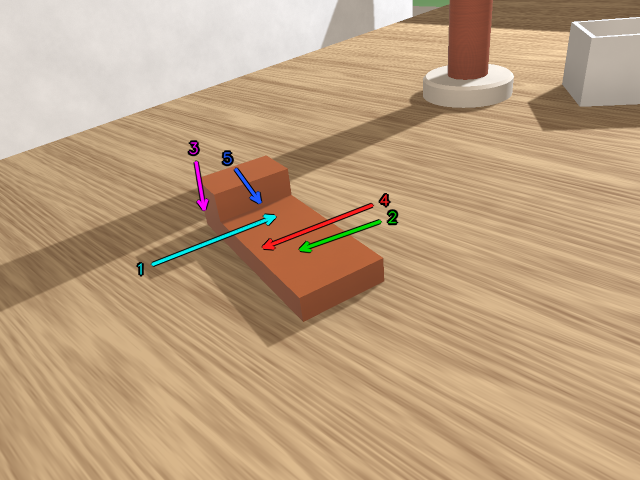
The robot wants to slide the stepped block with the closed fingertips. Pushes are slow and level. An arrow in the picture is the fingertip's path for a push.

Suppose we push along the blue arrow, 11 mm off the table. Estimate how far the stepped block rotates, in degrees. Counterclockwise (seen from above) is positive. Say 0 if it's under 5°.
0
